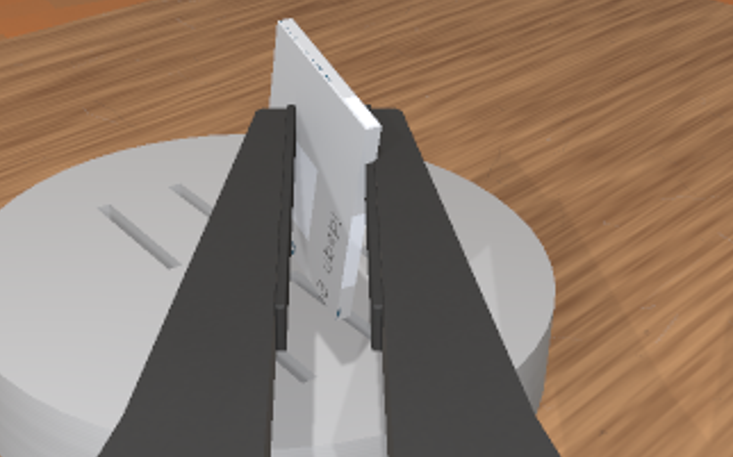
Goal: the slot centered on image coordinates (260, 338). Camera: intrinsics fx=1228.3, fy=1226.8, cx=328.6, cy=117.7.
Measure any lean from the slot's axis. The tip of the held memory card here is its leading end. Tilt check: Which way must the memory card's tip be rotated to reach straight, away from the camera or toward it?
The tip must be rotated 13° toward the camera.

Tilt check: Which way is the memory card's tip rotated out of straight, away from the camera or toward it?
The tip is rotated 13° away from the camera.

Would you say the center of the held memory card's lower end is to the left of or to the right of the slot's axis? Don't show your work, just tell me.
right

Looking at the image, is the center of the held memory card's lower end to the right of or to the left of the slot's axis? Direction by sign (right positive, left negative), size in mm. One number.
+6

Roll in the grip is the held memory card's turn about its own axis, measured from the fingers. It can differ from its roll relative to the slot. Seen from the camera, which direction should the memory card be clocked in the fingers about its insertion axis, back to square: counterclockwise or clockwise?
clockwise

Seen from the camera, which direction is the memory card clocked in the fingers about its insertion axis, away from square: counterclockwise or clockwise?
counterclockwise

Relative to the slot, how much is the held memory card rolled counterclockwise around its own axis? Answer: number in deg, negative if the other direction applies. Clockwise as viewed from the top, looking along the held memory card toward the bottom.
-9

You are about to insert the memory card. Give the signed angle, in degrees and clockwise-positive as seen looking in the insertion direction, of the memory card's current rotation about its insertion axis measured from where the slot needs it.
+9°

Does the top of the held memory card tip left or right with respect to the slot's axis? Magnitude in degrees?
right, 4 degrees

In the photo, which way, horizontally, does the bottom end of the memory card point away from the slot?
Left

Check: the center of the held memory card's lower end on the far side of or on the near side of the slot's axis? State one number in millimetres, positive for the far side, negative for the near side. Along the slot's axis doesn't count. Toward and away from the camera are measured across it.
-3

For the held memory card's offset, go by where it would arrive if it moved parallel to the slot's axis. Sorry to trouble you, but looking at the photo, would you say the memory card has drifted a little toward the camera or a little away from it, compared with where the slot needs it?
toward
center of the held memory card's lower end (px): (302, 259)
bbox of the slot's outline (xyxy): [207, 297, 317, 383]
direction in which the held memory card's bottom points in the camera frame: [-0.11, 0.79, 0.60]
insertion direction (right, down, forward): [-0.03, 0.91, 0.41]
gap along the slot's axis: 15 mm
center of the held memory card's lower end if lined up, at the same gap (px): (260, 246)
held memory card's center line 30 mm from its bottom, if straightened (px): (308, 56)
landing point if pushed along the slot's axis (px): (300, 352)
